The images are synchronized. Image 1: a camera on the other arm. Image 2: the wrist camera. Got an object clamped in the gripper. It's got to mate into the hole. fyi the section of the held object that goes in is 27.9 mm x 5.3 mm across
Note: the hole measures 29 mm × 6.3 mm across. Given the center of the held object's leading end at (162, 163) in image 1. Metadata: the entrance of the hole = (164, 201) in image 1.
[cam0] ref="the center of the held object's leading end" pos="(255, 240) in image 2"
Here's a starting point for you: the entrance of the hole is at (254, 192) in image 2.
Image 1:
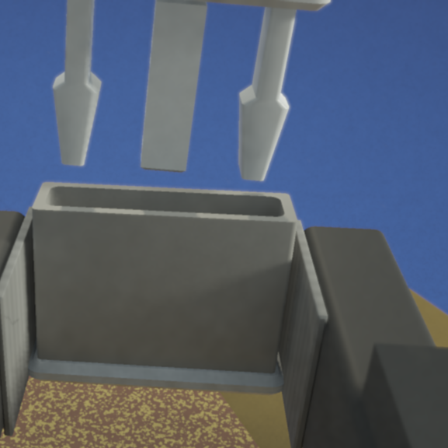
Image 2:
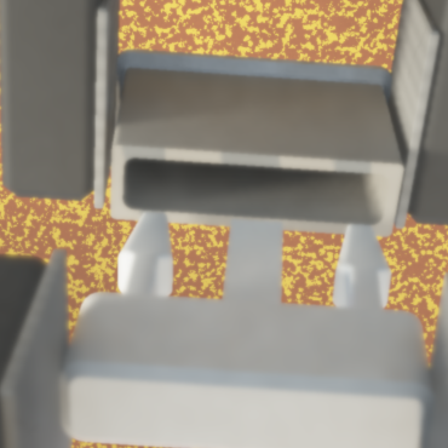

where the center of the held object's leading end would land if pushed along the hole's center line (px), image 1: (161, 187)
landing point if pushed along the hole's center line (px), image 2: (255, 226)
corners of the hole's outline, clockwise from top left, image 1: (51, 185), (279, 196), (285, 217), (43, 205)

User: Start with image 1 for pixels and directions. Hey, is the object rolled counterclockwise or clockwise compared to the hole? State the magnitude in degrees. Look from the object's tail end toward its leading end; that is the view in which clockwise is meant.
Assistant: 2 degrees counterclockwise

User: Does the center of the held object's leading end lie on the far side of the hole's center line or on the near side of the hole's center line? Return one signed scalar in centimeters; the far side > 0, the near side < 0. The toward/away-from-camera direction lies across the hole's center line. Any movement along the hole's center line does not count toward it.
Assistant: +0.42

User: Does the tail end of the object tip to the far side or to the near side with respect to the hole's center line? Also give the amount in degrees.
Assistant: 4 degrees to the near side
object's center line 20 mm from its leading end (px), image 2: (249, 331)
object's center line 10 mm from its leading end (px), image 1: (171, 86)
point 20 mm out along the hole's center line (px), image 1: (173, 33)
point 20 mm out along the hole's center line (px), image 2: (258, 289)
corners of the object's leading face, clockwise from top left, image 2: (142, 211), (373, 225), (367, 269), (141, 255)

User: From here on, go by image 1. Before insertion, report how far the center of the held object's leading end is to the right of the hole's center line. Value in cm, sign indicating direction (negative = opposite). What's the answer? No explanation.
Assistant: -0.04
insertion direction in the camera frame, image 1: [-0.02, 0.88, 0.48]
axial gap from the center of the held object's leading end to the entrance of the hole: 0.32 cm
